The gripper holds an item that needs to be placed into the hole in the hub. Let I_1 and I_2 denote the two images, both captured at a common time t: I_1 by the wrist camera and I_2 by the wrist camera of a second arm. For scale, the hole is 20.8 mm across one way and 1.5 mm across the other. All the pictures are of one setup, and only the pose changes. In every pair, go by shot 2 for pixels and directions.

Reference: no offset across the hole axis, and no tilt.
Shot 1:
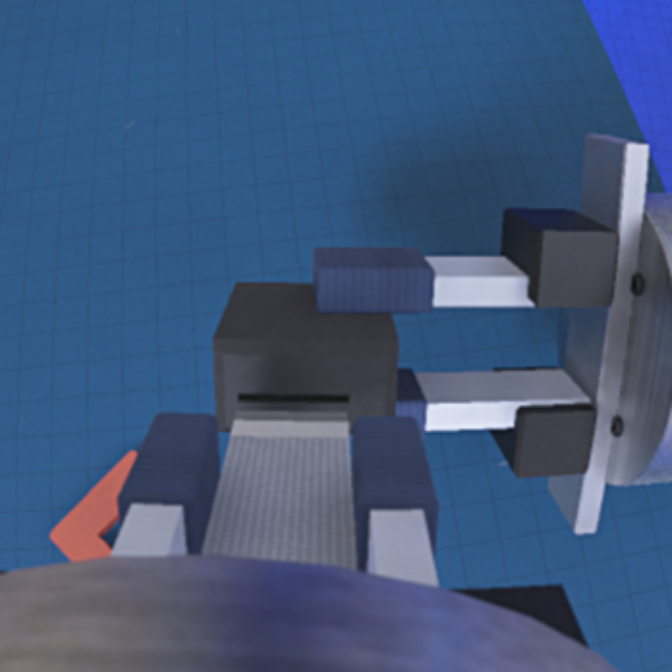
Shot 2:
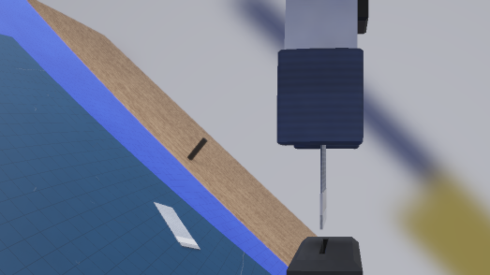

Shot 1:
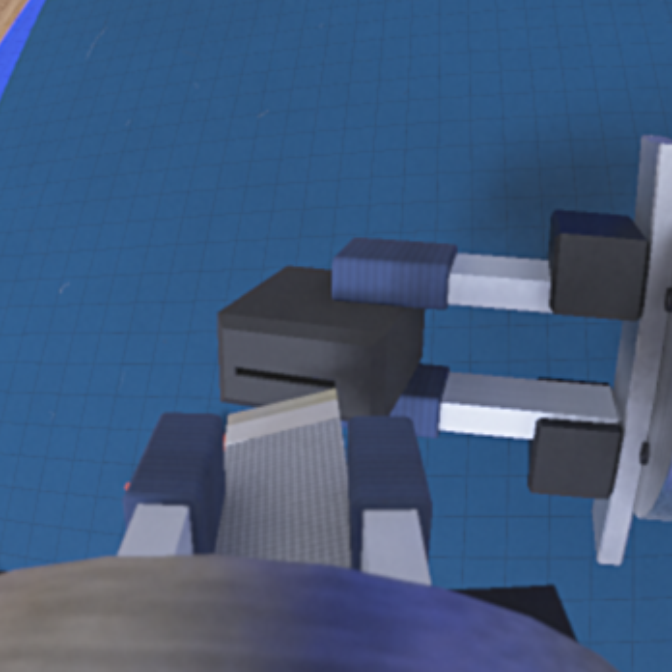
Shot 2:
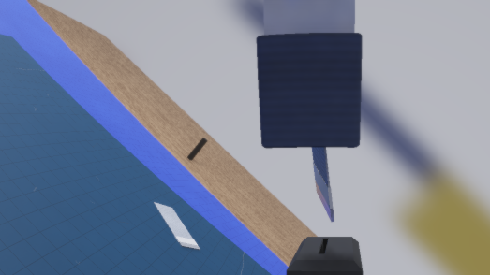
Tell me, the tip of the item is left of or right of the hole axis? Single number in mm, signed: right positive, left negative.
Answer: +0.4
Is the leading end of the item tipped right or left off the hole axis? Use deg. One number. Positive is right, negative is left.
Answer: +6
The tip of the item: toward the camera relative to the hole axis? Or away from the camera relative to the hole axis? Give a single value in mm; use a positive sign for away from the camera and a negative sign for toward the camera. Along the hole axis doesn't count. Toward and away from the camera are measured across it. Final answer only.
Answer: -4.4
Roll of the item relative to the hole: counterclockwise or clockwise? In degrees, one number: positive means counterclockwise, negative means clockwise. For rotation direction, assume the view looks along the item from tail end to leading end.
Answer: +15
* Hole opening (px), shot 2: [323, 245]
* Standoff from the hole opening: 12.7 mm

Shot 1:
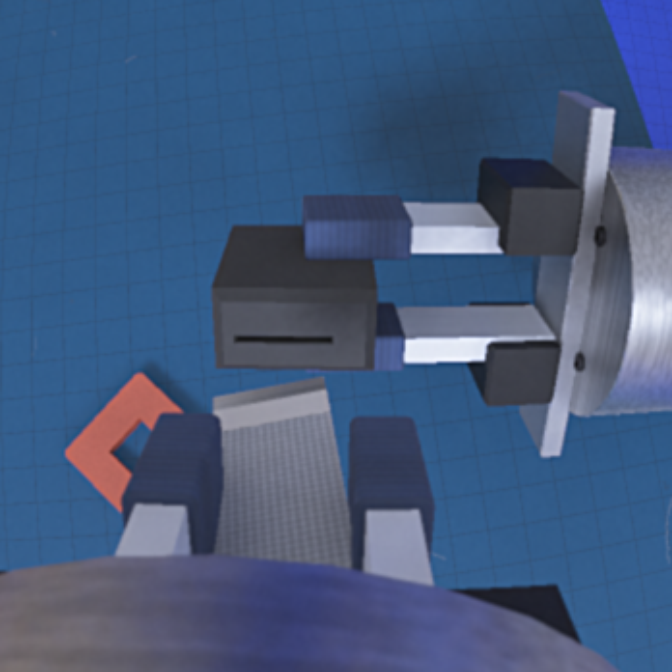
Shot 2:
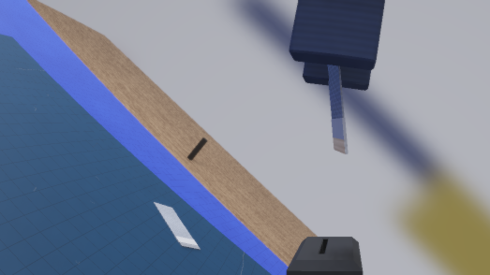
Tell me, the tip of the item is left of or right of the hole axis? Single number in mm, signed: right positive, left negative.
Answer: +5.0
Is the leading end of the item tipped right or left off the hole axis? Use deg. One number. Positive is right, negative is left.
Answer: +5
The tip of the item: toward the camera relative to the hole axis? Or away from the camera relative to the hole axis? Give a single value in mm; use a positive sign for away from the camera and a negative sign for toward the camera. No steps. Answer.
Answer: +1.0
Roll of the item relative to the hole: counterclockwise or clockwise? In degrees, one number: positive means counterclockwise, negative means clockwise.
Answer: +10
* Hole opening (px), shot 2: [323, 245]
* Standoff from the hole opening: 28.2 mm

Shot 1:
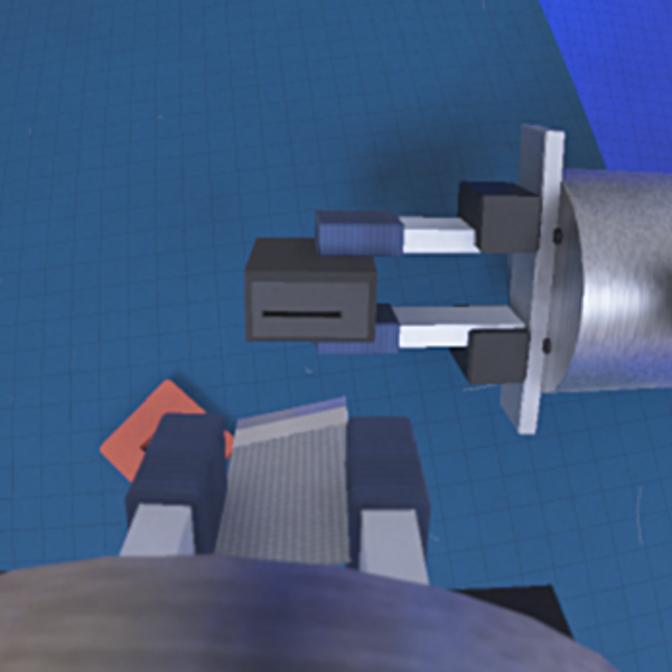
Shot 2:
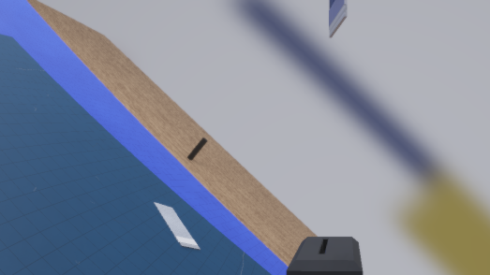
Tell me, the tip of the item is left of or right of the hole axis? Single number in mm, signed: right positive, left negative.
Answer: +3.9
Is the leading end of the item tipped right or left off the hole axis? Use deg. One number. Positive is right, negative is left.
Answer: +1
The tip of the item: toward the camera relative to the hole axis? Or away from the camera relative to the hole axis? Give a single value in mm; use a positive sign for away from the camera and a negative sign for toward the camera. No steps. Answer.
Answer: +0.2
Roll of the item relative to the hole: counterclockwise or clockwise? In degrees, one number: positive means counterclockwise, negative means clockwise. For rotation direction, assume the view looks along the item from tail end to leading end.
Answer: +14
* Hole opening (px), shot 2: [323, 245]
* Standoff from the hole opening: 66.8 mm
